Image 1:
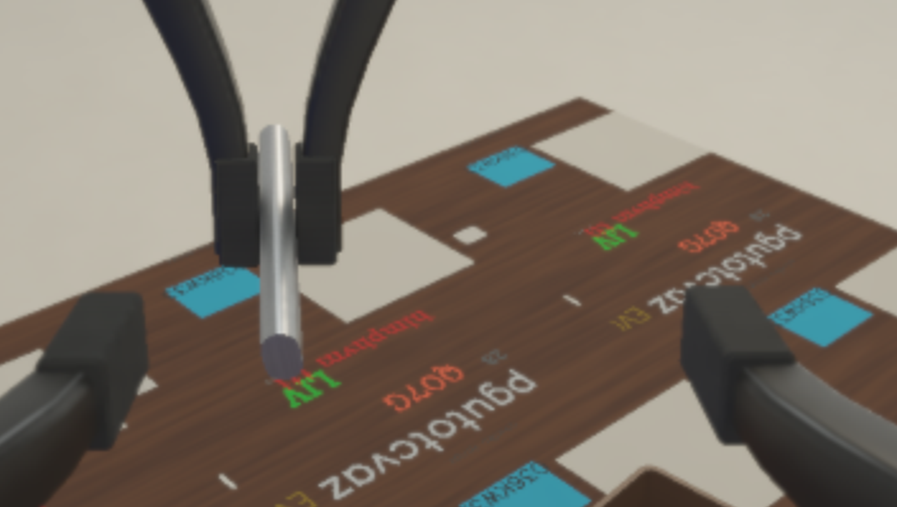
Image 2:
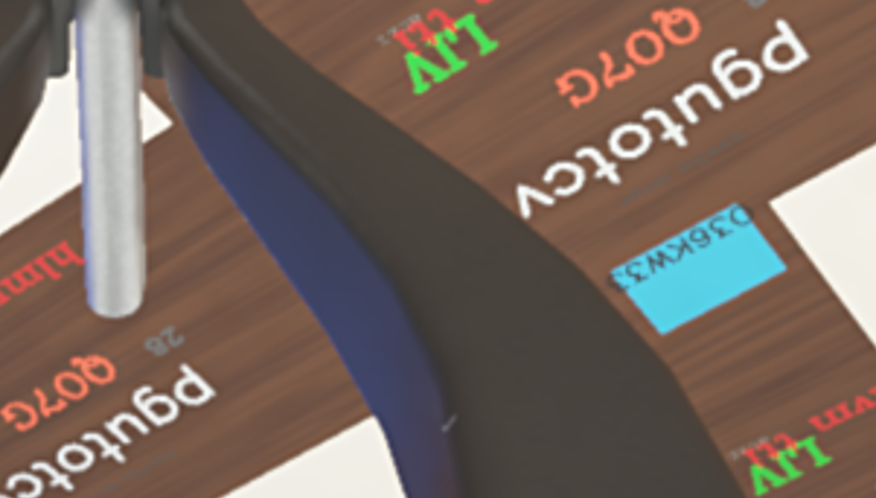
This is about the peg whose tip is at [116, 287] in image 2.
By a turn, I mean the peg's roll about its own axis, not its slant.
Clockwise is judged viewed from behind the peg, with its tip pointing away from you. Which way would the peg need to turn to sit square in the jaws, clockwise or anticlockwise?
Anticlockwise
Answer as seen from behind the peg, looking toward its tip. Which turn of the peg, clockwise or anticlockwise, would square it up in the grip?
Anticlockwise
